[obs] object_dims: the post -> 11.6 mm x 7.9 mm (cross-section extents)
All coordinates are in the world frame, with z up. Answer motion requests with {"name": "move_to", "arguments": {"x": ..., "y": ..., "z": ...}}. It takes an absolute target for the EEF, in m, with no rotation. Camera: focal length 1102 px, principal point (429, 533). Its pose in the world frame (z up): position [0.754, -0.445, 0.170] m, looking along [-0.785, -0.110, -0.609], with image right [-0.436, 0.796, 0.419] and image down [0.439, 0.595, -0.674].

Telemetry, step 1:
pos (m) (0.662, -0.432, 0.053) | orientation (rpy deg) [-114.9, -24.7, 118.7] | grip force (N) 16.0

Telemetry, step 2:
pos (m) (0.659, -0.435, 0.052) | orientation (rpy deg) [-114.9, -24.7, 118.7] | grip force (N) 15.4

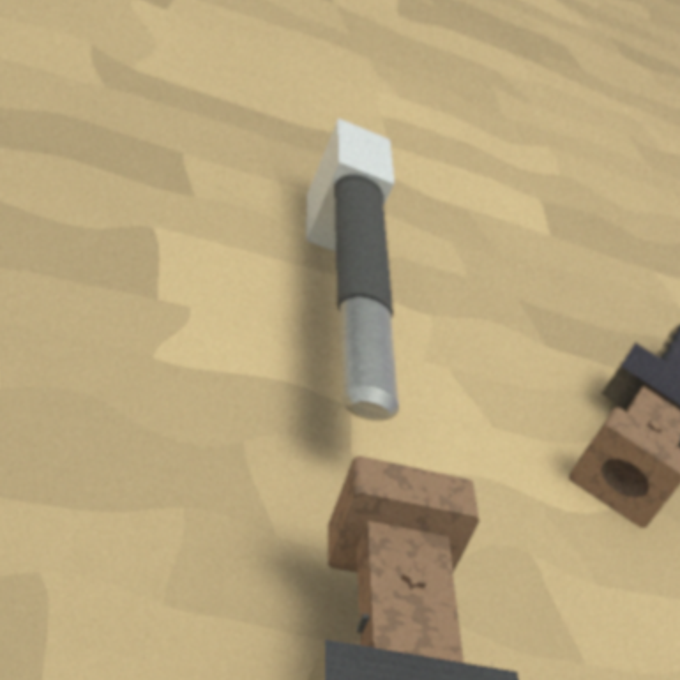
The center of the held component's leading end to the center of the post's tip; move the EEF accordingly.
{"name": "move_to", "arguments": {"x": 0.638, "y": -0.453, "z": 0.050}}
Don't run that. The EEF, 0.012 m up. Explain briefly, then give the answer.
Now at (0.659, -0.435, 0.052)
Move by (0.000, 0.000, 0.012)
x: 0.659 + 0.000 = 0.659
y: -0.435 + 0.000 = -0.435
z: 0.052 + 0.012 = 0.064
Answer: {"name": "move_to", "arguments": {"x": 0.659, "y": -0.435, "z": 0.064}}
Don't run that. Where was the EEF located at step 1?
(0.662, -0.432, 0.053)
